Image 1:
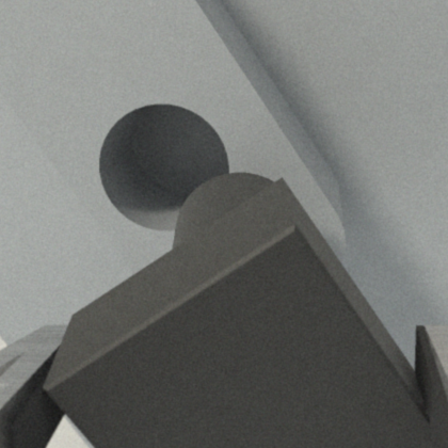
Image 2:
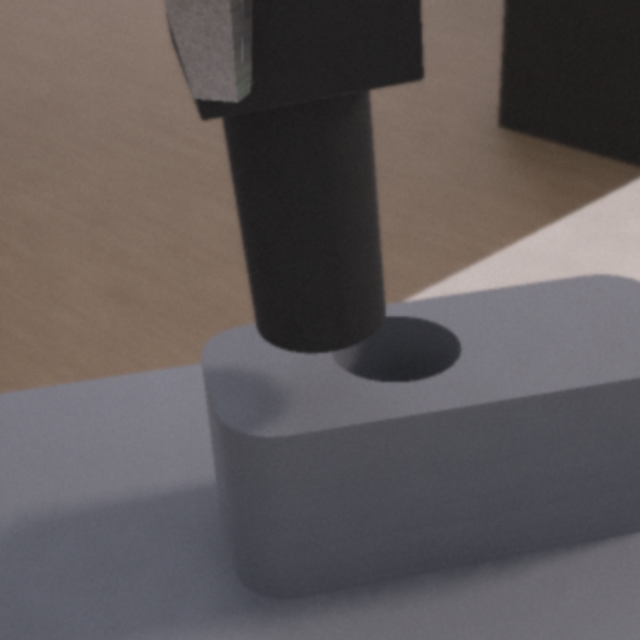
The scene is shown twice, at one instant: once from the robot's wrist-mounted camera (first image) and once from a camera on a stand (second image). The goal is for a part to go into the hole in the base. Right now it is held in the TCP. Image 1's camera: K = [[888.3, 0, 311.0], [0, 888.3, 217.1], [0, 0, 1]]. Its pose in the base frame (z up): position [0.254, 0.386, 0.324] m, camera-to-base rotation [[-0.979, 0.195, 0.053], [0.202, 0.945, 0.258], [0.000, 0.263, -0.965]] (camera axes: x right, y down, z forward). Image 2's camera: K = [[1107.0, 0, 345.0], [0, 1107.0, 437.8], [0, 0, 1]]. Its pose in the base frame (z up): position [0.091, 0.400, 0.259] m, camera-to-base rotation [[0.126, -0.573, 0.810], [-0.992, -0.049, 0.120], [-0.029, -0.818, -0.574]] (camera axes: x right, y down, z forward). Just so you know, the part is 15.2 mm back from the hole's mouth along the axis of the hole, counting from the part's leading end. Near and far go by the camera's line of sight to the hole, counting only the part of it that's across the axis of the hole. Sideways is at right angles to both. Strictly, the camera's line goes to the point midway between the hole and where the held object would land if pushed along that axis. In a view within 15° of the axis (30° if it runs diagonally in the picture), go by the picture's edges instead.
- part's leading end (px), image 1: (239, 234)
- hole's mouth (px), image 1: (164, 168)
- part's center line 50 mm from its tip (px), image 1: (247, 340)
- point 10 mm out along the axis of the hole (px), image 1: (156, 179)
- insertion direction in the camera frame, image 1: [0.00, -0.26, 0.96]
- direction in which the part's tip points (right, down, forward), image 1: [-0.10, -0.29, 0.95]
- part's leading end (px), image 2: (320, 315)
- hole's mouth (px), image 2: (395, 347)
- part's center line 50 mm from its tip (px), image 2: (290, 62)
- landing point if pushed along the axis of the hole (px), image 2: (323, 381)
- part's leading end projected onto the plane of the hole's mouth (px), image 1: (245, 214)
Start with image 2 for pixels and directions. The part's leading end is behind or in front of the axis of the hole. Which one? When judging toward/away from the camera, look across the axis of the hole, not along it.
in front
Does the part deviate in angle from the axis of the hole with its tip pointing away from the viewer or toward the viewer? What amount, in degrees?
away, 5°
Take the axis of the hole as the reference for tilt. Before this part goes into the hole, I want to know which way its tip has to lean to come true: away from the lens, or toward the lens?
Toward the lens
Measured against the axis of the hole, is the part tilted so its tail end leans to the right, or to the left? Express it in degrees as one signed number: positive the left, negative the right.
+3
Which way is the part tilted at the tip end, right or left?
Right
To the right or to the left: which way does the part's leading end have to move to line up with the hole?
right
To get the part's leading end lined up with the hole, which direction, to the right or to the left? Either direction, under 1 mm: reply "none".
right
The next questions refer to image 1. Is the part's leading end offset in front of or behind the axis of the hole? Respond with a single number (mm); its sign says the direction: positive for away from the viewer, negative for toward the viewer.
+1.3
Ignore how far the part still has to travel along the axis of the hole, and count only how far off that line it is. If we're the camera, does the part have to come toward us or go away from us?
toward us
